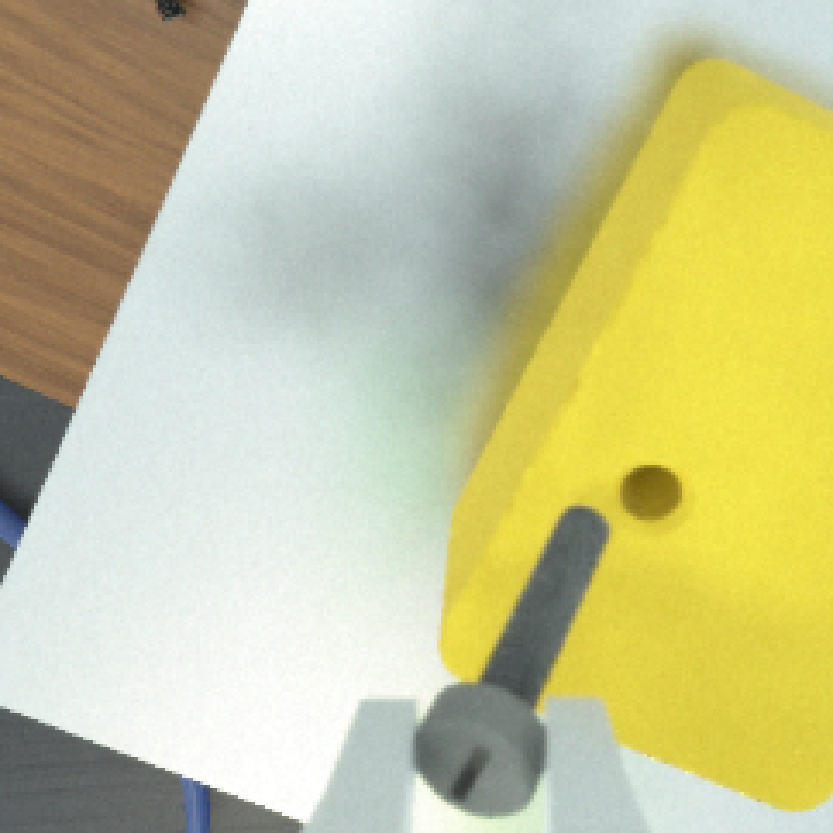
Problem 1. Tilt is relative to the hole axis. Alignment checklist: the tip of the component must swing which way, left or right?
left

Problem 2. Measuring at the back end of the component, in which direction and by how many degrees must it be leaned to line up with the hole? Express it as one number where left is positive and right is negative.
-21.0°

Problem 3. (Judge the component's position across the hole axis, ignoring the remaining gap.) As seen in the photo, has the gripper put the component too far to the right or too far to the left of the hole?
It has put it too far to the left.

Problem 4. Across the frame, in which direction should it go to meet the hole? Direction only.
right

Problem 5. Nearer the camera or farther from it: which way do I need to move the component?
Farther from it.

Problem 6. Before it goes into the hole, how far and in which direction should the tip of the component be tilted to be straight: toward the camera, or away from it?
7.0° away from the camera
